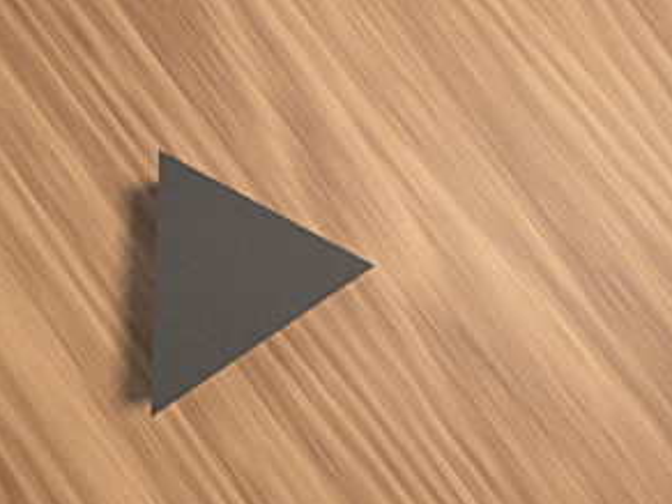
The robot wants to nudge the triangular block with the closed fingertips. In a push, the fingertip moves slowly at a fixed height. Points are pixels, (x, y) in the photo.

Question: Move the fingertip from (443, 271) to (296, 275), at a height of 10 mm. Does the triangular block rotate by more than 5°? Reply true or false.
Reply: false
